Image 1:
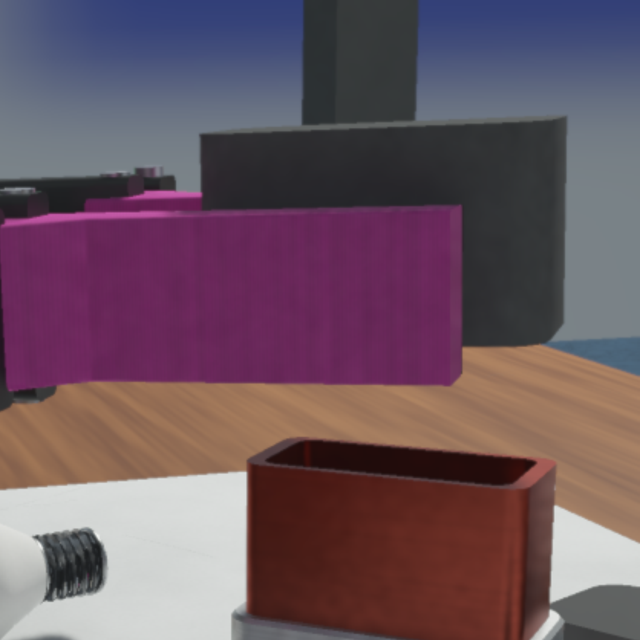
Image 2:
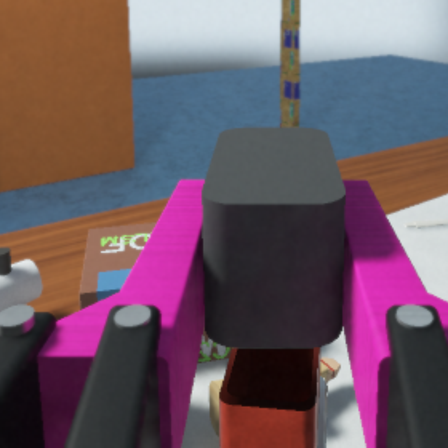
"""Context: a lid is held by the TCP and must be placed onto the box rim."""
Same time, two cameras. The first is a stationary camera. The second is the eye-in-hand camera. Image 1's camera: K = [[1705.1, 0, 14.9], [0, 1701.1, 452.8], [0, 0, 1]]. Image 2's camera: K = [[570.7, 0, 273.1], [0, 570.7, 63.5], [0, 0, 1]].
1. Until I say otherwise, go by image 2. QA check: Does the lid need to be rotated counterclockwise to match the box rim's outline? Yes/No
No

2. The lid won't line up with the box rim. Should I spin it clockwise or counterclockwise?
Spin it 7° clockwise.

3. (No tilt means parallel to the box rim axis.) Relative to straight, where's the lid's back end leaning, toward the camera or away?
It's leaning toward the camera.

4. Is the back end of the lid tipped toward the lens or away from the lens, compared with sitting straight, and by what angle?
Toward the lens, 2°

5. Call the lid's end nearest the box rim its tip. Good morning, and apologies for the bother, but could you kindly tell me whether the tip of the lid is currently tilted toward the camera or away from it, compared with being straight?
Away

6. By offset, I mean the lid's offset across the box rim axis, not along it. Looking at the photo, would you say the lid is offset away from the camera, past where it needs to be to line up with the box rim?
No

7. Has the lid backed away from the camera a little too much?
No

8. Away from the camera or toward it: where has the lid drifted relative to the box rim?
Toward it

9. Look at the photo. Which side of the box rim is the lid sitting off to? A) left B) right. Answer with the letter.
A
